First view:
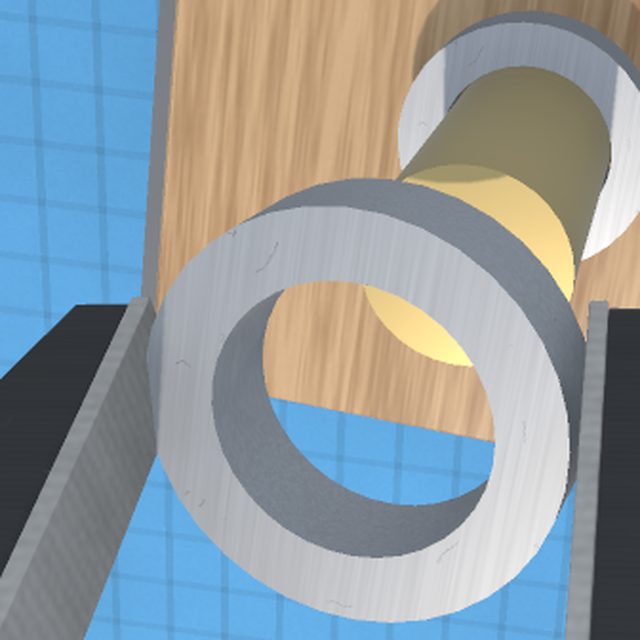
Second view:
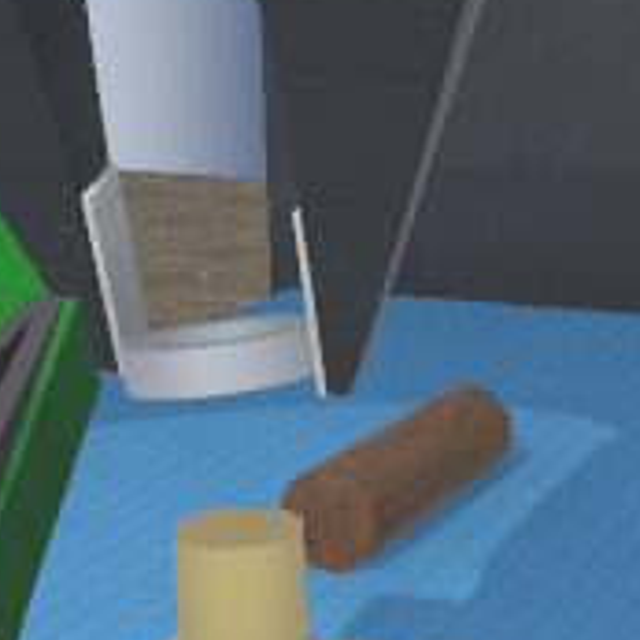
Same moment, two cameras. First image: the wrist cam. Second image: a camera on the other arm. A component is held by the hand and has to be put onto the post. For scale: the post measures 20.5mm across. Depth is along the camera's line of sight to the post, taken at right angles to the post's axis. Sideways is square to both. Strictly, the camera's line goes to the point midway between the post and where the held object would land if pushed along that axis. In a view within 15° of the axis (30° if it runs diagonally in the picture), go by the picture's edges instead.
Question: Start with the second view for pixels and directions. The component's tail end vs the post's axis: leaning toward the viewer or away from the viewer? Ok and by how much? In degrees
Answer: away, 6°

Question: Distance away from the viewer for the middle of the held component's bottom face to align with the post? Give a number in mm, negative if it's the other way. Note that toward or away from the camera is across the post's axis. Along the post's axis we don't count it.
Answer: -1.2

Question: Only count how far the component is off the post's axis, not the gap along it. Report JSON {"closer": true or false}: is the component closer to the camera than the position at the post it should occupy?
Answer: {"closer": false}

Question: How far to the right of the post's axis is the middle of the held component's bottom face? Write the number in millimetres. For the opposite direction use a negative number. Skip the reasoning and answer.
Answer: -0.5
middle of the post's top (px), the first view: (466, 268)
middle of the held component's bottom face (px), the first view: (391, 379)
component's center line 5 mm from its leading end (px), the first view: (365, 407)
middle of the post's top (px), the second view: (239, 526)
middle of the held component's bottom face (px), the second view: (229, 378)
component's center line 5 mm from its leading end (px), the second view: (225, 347)
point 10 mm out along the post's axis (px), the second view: (236, 467)
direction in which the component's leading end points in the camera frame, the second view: [0.11, 0.98, 0.16]
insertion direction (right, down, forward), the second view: [-0.02, 0.97, 0.24]
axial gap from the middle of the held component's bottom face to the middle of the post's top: 24.3 mm
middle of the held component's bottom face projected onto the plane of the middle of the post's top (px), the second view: (235, 524)
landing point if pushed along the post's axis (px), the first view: (456, 258)
